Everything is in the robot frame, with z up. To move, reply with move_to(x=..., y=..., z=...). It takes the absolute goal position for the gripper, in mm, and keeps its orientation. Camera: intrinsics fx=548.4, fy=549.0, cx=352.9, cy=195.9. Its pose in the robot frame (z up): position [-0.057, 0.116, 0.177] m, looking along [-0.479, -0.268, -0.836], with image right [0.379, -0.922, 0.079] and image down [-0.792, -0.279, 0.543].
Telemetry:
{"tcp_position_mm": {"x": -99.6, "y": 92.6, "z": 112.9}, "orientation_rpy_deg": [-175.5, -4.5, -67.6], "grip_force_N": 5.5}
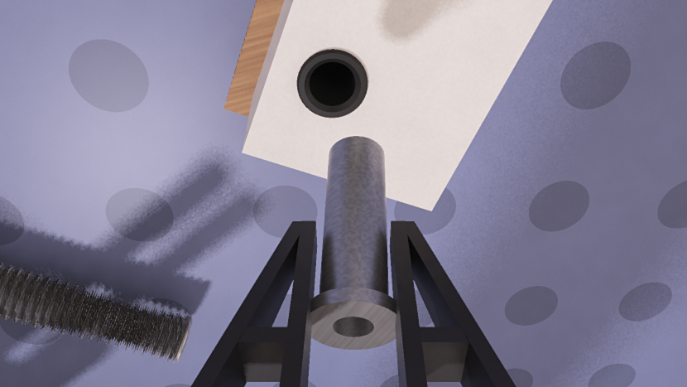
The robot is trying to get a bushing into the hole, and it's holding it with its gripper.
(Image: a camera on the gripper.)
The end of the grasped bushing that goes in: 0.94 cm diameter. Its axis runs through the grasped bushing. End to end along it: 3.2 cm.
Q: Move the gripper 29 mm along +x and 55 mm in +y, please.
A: move_to(x=-70.6, y=147.6, z=112.9)
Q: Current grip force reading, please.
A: 5.5 N
